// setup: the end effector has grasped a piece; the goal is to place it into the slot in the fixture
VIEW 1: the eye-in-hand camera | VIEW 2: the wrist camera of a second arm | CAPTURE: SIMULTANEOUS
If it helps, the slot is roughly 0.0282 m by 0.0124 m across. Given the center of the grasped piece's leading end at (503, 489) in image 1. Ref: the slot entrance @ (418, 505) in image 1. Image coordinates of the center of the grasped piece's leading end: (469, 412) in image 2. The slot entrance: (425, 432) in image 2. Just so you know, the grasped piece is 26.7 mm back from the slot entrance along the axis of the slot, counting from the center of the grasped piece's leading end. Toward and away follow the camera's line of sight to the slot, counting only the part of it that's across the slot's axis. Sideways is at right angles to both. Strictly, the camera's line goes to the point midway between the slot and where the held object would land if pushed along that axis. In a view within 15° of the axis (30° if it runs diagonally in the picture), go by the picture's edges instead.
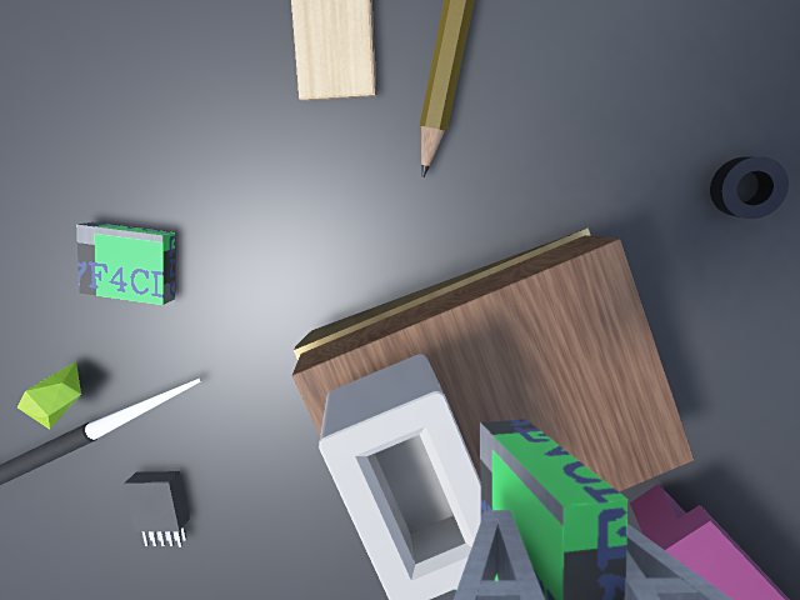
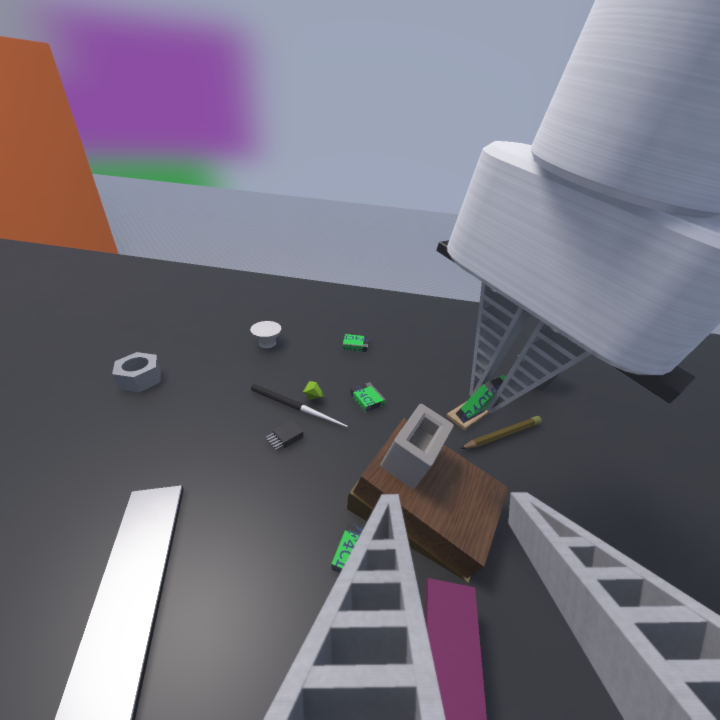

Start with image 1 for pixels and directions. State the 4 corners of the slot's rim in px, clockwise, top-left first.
(367, 460), (420, 438), (467, 548), (416, 570)

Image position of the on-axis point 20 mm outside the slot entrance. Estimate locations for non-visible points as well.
(430, 560)

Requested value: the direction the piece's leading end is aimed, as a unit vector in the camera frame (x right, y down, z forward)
[-0.16, -0.09, 0.98]

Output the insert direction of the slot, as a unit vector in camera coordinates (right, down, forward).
[-0.07, -0.15, 0.99]

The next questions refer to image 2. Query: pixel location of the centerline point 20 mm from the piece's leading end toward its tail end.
(487, 394)

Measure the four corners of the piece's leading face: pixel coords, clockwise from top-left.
(455, 413), (476, 403), (484, 412), (463, 423)

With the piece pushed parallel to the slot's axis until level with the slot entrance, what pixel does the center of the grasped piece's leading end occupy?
(452, 435)

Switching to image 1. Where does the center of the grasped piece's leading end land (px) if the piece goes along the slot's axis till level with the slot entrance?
(471, 429)

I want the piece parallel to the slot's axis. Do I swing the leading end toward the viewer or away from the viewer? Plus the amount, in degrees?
2° toward

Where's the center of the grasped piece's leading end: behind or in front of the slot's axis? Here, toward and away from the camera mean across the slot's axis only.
In front

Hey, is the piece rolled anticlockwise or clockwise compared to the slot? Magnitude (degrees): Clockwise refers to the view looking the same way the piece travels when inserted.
21° clockwise

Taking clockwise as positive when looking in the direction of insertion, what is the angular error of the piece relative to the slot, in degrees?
21°

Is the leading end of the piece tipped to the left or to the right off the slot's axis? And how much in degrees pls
6° left

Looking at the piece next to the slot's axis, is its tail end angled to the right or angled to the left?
Right
